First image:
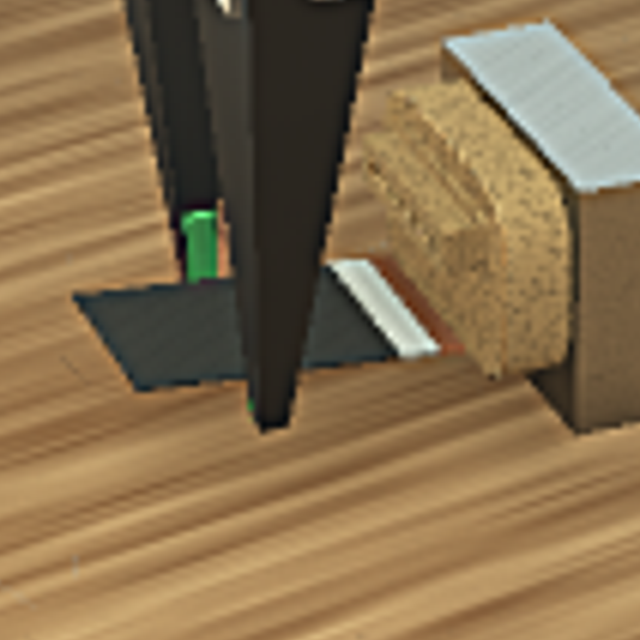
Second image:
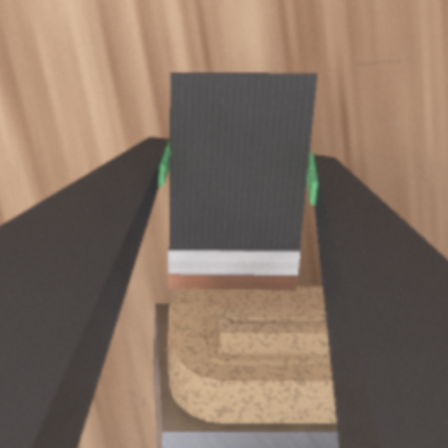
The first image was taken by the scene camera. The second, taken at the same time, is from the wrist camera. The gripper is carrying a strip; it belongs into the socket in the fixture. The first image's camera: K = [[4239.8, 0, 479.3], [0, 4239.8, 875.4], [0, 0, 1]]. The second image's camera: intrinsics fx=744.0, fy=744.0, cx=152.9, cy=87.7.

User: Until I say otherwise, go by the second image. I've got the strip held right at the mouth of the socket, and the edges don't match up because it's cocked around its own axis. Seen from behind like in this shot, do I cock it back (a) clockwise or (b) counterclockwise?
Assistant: b
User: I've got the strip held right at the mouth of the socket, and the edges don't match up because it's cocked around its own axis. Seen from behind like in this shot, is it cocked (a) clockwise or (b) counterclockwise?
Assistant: a
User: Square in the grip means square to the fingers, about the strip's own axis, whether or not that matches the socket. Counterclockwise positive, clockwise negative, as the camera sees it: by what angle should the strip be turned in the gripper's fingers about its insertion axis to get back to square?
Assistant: -8°
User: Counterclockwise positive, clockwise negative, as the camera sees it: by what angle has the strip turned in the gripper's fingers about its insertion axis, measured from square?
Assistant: 8°
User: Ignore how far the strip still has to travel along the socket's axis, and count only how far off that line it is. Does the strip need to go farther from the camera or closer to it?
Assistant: Closer to the camera, by 6 mm.
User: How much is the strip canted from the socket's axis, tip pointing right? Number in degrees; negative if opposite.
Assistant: 1
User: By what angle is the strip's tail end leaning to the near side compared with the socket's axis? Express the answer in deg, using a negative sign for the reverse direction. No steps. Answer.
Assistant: 6
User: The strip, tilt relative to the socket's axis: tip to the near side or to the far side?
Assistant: Far side
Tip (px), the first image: x=426, y=302
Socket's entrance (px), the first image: x=402, y=204
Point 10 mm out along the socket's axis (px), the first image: x=339, y=216
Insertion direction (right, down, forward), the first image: [0.93, -0.22, 0.30]
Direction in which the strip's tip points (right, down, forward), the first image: [0.91, -0.17, 0.39]
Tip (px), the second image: x=232, y=287
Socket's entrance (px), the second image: x=300, y=321
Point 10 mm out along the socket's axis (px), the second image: x=305, y=280
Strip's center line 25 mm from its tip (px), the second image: x=237, y=189
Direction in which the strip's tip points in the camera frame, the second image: [0.00, 0.90, 0.43]
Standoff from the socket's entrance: 1 mm
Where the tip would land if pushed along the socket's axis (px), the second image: x=231, y=292
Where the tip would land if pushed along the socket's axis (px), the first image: x=433, y=301
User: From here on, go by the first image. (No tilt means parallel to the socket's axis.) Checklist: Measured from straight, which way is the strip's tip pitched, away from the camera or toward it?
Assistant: The tip is pitched 5° away from the camera.
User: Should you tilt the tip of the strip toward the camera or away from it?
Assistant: toward
